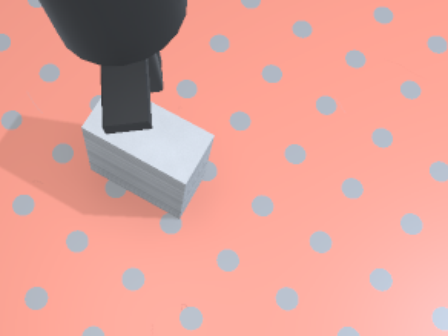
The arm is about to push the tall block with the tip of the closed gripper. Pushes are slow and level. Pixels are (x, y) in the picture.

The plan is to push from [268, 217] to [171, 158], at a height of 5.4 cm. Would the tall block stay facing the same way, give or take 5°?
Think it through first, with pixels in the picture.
In the picture, it goes mostly left.
The center of mass is at [147, 154]. Projected to the push's height, it's at [147, 143].
The push's line passes through the center of mass.
Pushing left, through the center of mass, slides it with almost no turn.
Answer: Yes
